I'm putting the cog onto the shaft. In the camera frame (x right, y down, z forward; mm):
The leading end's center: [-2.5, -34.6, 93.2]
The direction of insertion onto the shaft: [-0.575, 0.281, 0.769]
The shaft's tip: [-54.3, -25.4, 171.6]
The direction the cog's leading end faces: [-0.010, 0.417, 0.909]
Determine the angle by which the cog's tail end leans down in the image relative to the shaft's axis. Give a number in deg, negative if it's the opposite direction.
-5

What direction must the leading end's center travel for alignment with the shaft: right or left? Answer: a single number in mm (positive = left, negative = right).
-2

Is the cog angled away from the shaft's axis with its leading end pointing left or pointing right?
Right

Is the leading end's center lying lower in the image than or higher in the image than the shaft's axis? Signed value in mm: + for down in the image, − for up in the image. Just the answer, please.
+18
